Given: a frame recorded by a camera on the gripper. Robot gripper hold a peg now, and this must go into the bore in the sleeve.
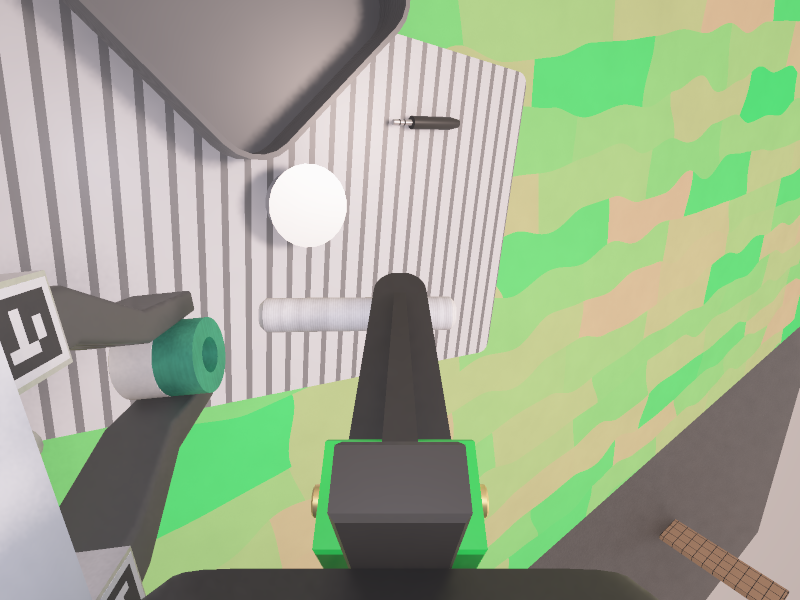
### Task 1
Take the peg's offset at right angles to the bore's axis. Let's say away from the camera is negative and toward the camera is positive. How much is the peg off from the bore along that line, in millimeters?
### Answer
+18 mm
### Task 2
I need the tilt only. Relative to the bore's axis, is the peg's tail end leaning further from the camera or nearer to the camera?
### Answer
further
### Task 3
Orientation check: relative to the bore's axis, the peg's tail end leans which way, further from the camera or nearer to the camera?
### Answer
further
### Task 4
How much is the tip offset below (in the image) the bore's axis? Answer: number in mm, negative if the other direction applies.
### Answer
-10
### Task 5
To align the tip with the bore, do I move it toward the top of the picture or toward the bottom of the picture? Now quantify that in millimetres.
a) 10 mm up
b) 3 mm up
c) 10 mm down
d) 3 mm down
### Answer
c
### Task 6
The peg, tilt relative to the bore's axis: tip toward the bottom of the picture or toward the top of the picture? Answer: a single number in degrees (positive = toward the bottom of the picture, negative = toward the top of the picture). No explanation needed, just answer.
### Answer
-4
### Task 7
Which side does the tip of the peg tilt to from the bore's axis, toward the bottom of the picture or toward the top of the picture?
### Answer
up
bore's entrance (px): [210, 354]
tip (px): [261, 315]
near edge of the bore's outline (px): [202, 355]
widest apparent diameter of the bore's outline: 36 px
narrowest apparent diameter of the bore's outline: 16 px
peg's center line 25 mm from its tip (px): [354, 314]
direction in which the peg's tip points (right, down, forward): [-1.00, 0.01, -0.08]
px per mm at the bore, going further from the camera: 1.4
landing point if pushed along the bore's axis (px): [179, 322]
